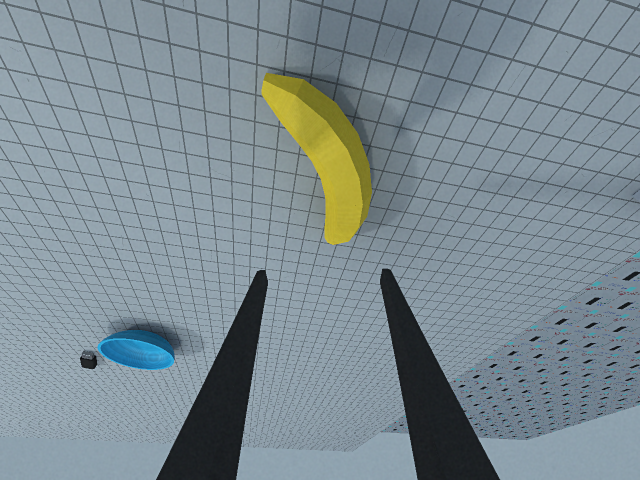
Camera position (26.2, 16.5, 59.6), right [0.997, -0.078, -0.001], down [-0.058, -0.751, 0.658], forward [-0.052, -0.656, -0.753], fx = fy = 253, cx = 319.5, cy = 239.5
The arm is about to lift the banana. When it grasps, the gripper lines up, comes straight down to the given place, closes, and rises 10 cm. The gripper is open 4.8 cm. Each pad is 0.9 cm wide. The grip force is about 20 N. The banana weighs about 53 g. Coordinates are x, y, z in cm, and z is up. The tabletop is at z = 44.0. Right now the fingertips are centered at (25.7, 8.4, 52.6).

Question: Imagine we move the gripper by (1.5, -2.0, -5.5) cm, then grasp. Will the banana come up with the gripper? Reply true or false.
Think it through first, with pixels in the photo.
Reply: Open fingertips: (310, 228) and (386, 227)
Their height above the table: 3.1 cm
Way in: clear.
Between the pads: nothing. They close 0.5 cm short of it.
Answer: false
